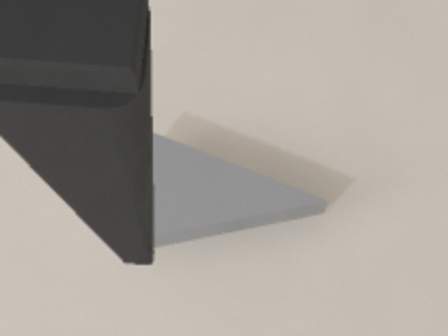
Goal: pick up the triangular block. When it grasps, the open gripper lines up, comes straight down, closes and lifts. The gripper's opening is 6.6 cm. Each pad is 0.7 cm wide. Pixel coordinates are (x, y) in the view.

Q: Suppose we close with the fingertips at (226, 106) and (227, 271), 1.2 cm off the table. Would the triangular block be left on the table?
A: Yes
